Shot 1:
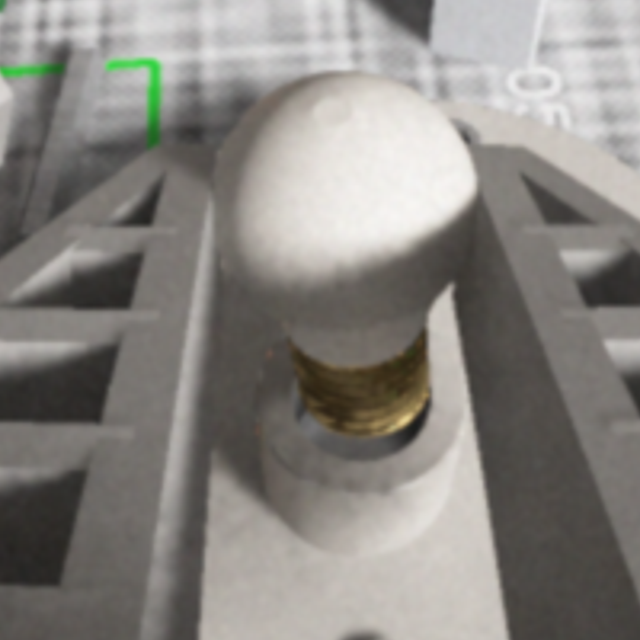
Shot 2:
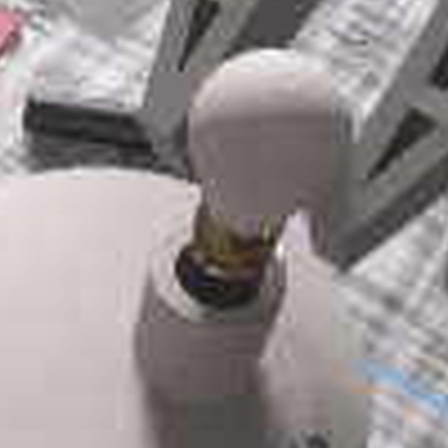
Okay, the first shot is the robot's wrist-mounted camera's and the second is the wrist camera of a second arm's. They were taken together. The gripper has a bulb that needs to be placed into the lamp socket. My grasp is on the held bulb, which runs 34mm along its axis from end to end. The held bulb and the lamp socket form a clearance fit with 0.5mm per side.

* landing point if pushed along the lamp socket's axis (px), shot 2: [223, 267]
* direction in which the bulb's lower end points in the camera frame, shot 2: [-0.04, 0.57, 0.82]
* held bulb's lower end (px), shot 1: [363, 382]
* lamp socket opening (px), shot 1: [362, 396]
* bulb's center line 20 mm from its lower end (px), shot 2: [262, 157]
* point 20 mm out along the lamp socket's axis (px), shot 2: [250, 172]
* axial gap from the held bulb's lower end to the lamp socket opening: 5.4 mm
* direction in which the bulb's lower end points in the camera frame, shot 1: [0.11, 0.67, 0.74]
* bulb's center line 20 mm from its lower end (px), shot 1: [348, 243]
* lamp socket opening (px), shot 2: [219, 272]
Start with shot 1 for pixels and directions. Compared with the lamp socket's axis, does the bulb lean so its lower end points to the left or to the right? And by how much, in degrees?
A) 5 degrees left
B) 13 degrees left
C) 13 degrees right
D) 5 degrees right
D
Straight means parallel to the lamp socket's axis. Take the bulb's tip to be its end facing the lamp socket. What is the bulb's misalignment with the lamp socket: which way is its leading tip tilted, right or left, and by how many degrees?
Right, 5 degrees
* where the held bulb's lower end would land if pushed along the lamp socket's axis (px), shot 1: [362, 406]
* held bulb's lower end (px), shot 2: [231, 243]
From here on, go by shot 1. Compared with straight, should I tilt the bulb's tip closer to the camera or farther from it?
Farther from the camera.
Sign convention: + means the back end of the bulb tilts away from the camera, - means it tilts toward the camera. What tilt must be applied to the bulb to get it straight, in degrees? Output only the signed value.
-7
